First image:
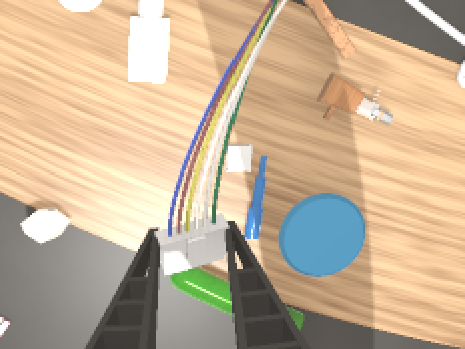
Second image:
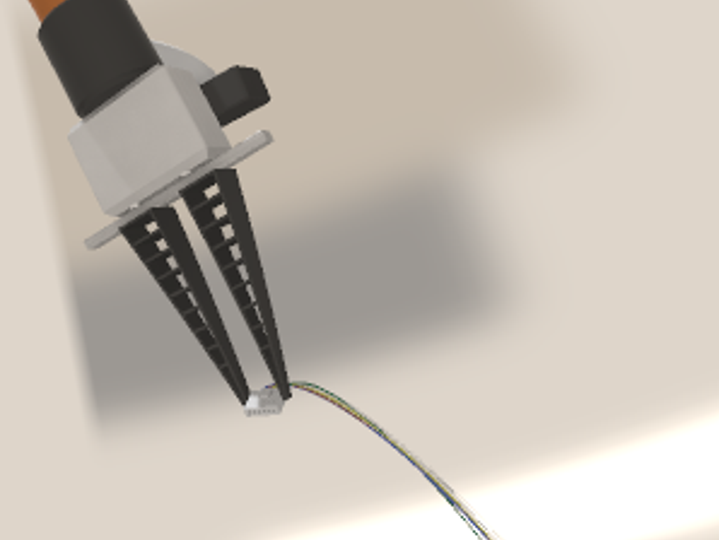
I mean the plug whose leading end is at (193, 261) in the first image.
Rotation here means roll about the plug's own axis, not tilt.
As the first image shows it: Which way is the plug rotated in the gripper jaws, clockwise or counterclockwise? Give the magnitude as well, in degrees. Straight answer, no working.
Counterclockwise, 16.3 degrees
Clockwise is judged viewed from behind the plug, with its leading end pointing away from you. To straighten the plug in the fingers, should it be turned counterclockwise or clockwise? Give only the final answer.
Clockwise
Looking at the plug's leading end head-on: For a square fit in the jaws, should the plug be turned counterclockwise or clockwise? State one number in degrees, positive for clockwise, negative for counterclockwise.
-16.3
